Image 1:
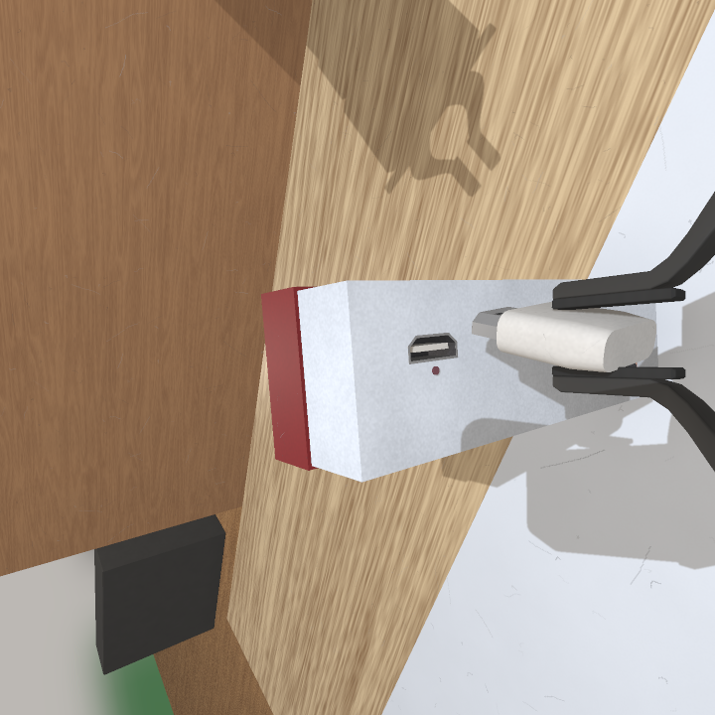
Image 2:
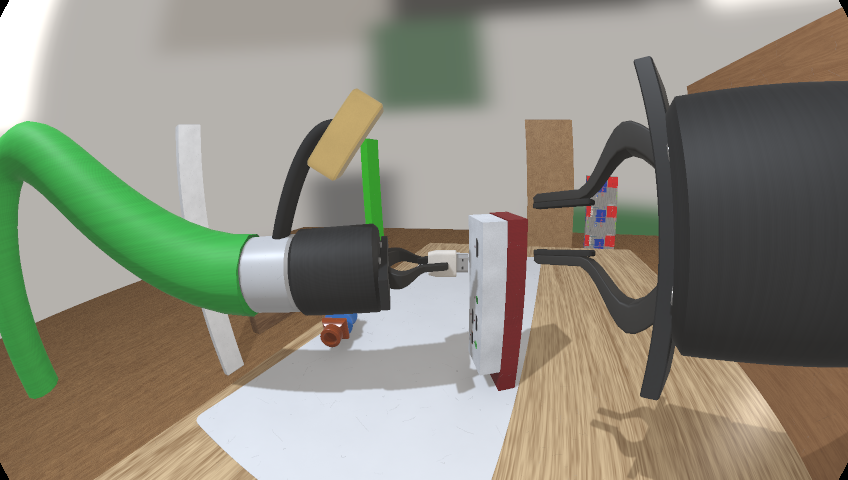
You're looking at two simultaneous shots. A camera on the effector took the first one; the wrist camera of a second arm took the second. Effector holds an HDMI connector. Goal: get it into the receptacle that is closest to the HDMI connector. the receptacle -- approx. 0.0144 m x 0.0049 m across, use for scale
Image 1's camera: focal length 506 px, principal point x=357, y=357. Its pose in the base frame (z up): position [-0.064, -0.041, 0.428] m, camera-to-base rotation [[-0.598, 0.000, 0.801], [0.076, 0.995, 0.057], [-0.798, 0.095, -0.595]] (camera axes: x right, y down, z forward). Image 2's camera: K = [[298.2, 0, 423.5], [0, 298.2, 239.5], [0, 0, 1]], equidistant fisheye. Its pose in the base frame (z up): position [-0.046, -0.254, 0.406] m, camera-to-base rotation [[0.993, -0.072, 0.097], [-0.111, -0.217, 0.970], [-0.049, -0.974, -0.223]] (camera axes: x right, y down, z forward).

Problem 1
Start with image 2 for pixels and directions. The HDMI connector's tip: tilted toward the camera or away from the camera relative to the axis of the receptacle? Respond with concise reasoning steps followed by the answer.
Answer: If it were straight, the HDMI connector would be seen about 76° from end-on
It's seen about 87° from end-on
Its back end leans 87 - 76 = 11° away from the camera, so its tip points toward the camera
Answer: Toward
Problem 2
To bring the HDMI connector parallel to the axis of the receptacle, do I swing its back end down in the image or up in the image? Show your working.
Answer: Tip at x=468, y=263
30 mm back along its center line: x=429, y=263
If it were straight, that would be at x=429, y=266
The difference has a component of 3.1 px up in the image
At about 1.31 px/mm, that's 3.1 / 1.31 = 2.4 mm
Its back end leans asin(2.4 / 30) = 5° that way, so its tip points down in the image
Answer: Down
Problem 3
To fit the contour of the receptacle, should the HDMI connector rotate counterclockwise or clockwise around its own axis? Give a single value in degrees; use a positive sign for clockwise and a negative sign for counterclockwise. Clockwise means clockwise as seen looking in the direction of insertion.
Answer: 5
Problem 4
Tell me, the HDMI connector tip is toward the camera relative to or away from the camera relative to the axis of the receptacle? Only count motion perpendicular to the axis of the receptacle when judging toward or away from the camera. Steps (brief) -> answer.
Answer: Image 2: tip at x=468, y=263, receptacle at x=477, y=248
Image 1: tip at x=492, y=319, receptacle at x=433, y=347
Let g be the gap along the axis, d the offset away from image 2's camera, and s the offset downward in image 2
s ≈ 11.2 mm
In image 2 it looks 7.9 mm out along the axis: 0.96 g + 0.27 d - 0.01 s = 7.9
In image 1 it looks -6.0 mm across the axis (down is positive): 0.94 d - 0.35 s = -6.0
Solving: g = 9.0 mm, d = -2.2 mm
Answer: Toward
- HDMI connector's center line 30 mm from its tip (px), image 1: x=627, y=344
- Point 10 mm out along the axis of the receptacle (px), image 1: x=467, y=346
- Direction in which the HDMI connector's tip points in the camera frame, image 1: [-0.58, -0.21, 0.78]
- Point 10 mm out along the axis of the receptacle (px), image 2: x=464, y=249
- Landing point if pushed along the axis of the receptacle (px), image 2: x=479, y=262
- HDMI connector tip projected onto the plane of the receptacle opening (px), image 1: x=462, y=321
